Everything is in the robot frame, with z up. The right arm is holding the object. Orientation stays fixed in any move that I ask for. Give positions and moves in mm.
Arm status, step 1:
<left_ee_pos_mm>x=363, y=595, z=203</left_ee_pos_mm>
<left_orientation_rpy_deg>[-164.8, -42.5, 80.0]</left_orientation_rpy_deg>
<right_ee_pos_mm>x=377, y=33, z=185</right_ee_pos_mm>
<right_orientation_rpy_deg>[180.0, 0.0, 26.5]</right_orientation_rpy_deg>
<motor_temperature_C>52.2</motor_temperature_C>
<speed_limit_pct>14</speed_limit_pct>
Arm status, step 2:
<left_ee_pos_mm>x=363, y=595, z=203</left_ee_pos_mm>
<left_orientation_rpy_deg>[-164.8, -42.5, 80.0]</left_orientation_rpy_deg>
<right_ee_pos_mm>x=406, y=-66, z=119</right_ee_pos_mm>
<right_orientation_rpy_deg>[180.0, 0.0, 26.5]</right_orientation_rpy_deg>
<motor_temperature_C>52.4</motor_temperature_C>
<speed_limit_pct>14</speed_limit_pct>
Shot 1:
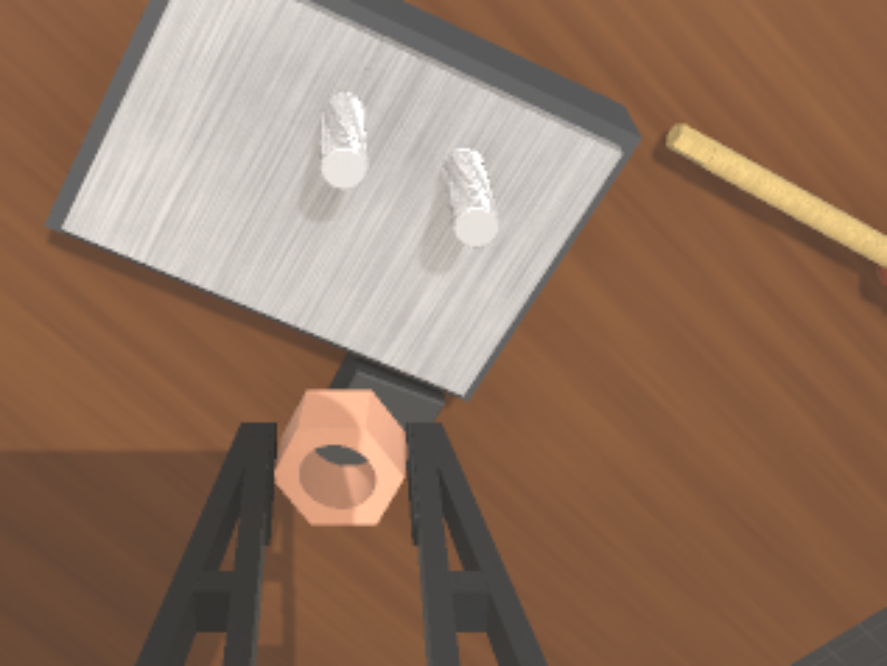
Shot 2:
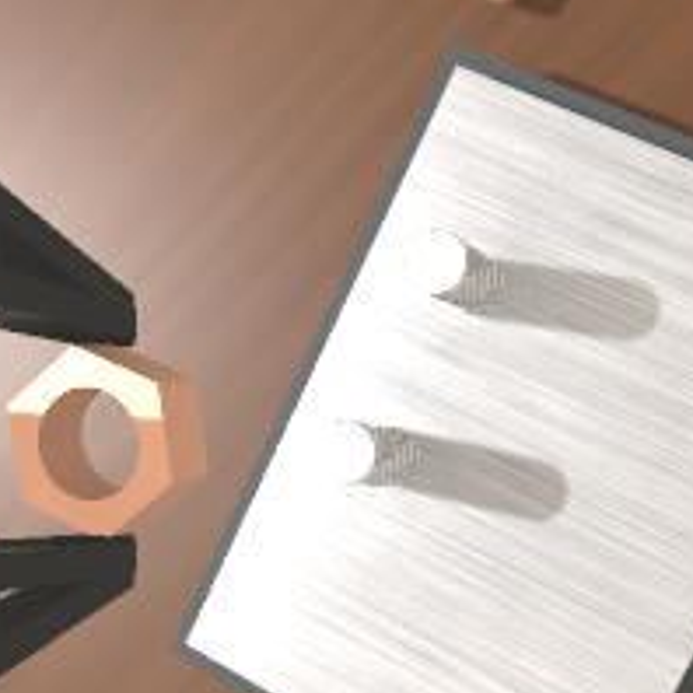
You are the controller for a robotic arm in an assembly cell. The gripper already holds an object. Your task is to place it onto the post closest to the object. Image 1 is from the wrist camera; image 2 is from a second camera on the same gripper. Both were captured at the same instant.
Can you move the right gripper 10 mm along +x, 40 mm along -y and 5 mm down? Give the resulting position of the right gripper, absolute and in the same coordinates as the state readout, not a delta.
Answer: x=416, y=-106, z=114
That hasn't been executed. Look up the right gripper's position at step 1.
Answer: x=377, y=33, z=185
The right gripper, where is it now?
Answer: x=406, y=-66, z=119
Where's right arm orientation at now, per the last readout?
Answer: [180.0, 0.0, 26.5]
